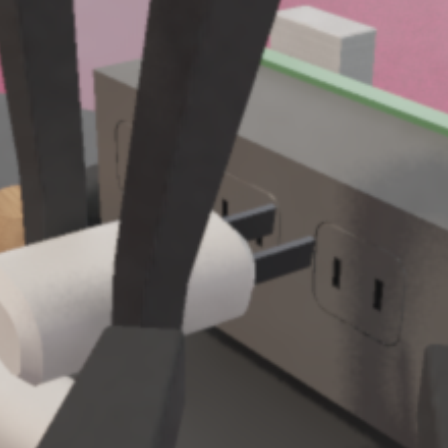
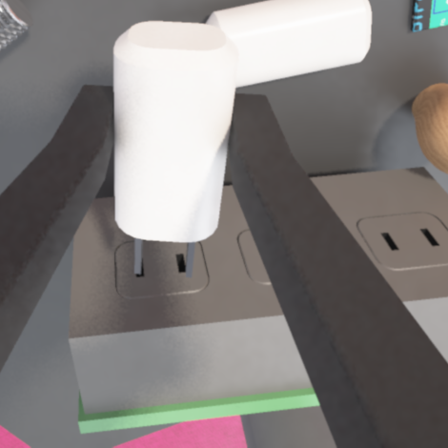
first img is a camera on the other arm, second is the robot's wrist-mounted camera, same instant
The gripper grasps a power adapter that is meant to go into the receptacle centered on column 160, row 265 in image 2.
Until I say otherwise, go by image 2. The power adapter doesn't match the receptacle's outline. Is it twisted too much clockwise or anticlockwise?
clockwise
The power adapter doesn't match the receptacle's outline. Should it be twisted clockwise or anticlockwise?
anticlockwise
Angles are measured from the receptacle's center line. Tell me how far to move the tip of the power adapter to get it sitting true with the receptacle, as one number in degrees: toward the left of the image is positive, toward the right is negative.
-4°
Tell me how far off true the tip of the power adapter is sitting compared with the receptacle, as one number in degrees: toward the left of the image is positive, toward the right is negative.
4°
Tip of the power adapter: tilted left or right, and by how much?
Left by 4°
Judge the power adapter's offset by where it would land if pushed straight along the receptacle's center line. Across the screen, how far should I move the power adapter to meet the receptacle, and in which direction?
0.9 mm to the left
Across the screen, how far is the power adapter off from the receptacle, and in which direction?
0.9 mm to the right
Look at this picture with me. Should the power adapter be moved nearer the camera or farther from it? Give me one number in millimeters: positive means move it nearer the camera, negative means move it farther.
-17.5 mm
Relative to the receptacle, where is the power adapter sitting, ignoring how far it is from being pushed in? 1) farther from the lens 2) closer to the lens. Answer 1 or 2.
2
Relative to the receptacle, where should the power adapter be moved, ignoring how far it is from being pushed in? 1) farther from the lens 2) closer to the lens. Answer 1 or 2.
1
